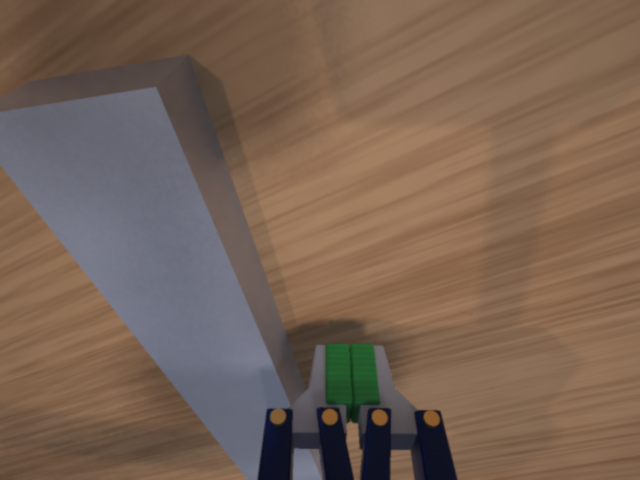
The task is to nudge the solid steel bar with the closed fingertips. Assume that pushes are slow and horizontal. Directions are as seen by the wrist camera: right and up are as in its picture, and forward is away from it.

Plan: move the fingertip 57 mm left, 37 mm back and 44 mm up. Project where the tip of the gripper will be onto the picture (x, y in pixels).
(140, 228)

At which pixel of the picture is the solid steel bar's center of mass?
(232, 357)

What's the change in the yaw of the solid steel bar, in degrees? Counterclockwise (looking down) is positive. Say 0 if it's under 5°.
16
